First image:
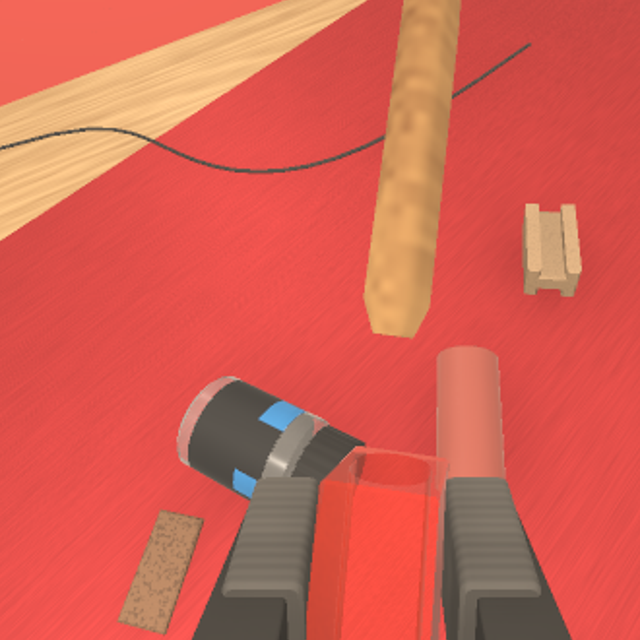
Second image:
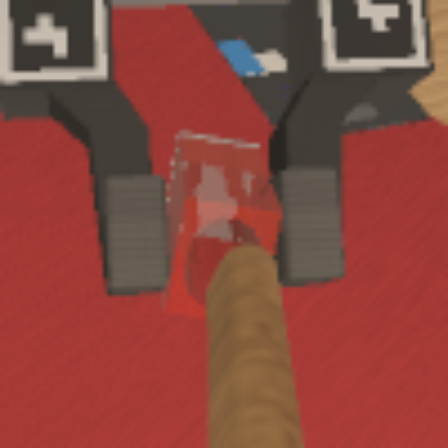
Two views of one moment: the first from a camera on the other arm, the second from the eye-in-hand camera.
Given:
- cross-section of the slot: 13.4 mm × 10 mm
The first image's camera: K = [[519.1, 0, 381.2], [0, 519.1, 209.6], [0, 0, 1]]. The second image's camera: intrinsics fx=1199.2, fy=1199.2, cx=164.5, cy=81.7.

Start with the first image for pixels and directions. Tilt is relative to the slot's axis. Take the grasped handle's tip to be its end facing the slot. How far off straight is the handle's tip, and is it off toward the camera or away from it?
3°, toward the camera
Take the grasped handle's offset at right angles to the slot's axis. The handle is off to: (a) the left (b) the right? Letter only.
a
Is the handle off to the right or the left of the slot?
It's off to the left.
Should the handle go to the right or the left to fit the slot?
It should go to the right.
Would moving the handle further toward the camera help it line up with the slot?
No
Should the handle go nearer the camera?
No
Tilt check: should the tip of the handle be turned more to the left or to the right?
right
